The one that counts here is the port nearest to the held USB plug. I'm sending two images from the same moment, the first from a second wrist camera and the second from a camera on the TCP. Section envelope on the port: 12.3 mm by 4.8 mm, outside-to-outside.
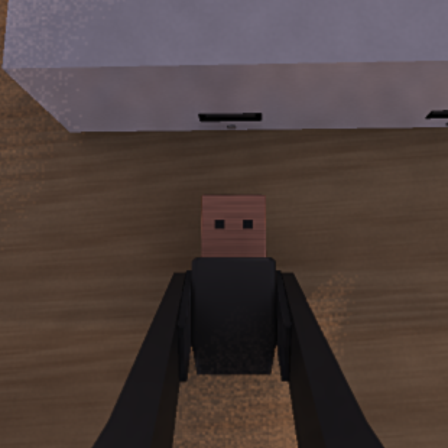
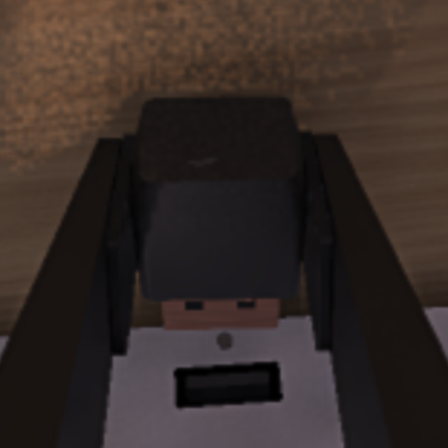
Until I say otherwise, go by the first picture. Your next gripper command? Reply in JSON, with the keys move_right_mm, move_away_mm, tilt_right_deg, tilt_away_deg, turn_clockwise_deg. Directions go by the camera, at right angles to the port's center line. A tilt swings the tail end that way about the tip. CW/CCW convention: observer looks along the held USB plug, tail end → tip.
{"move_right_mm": -0.7, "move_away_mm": -1.8, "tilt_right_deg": 0, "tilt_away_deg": 0, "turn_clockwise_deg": -3}

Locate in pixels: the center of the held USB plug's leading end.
(233, 196)

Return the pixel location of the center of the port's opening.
(230, 117)

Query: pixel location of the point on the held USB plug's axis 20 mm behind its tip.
(233, 303)

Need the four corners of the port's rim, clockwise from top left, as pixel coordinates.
(197, 113), (262, 112), (261, 121), (200, 122)

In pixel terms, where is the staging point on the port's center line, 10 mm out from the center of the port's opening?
(230, 167)

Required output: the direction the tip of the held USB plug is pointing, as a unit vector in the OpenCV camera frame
[0.00, -0.98, 0.20]

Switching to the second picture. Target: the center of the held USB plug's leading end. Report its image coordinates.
(220, 310)

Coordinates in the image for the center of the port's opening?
(227, 384)

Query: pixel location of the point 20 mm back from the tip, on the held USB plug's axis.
(218, 212)

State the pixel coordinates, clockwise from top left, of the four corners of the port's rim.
(173, 368), (278, 360), (283, 401), (175, 409)

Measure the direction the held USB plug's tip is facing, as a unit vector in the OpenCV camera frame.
[0.01, 0.68, 0.73]

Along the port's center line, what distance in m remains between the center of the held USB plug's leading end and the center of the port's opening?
0.015 m

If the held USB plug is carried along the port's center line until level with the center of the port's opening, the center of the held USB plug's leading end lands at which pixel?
(221, 369)

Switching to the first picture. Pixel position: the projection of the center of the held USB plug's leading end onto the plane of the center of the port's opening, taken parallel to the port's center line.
(233, 120)

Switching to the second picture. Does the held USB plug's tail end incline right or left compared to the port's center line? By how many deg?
0°
